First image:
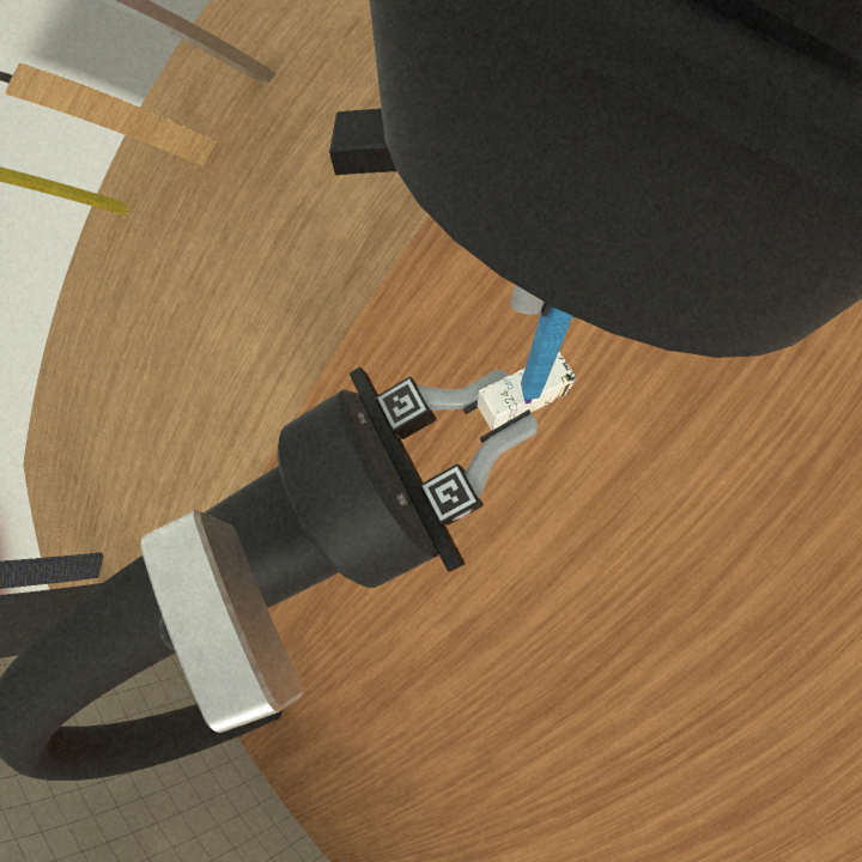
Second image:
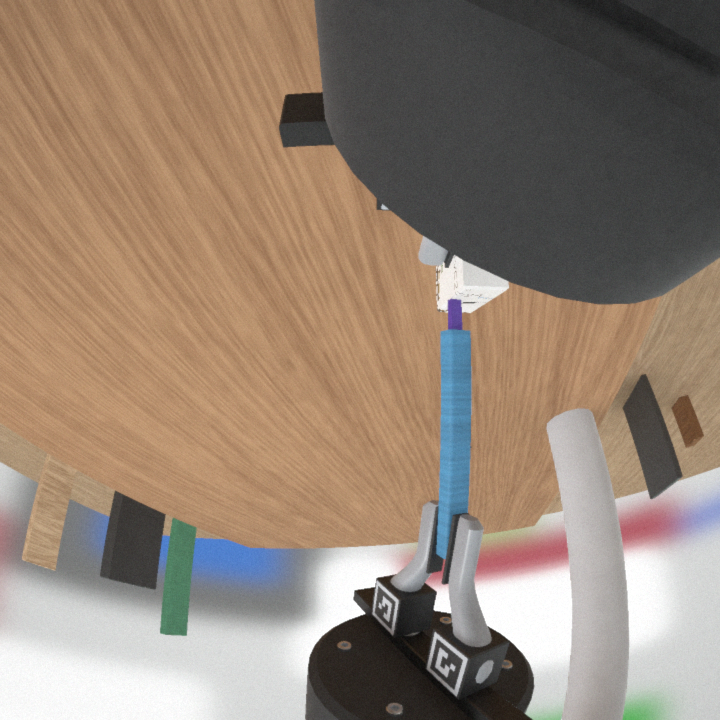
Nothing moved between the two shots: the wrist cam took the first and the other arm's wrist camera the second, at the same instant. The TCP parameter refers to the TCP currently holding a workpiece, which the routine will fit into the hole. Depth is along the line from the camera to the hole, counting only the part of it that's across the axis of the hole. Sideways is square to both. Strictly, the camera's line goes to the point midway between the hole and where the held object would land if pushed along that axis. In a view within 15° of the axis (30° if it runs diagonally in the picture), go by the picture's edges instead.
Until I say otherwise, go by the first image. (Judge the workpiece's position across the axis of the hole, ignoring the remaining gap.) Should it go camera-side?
No.
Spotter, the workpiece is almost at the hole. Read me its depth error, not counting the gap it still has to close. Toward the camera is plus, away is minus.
+7 mm
